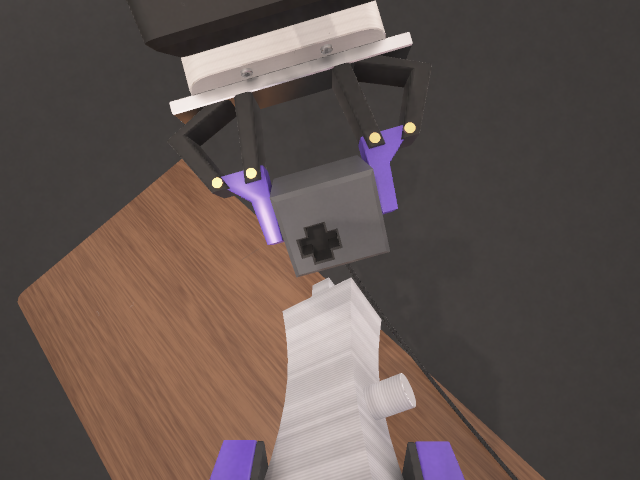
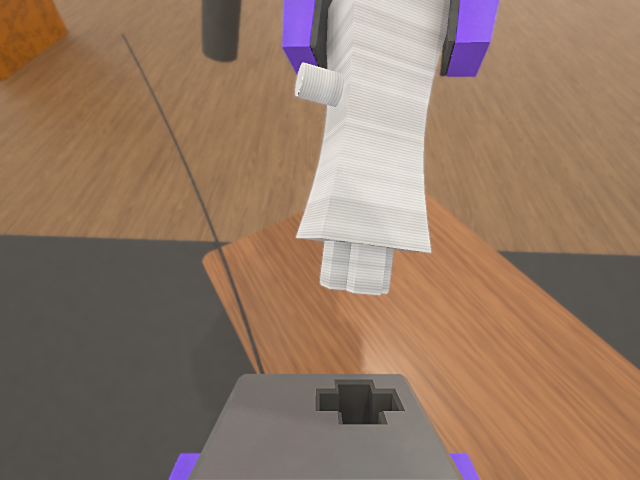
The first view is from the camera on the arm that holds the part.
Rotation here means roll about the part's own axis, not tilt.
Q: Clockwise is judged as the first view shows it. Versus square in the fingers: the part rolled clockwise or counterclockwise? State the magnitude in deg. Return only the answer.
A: Counterclockwise, 31°

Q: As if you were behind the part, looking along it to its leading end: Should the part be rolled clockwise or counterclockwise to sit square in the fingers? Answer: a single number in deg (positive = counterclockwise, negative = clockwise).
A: -31
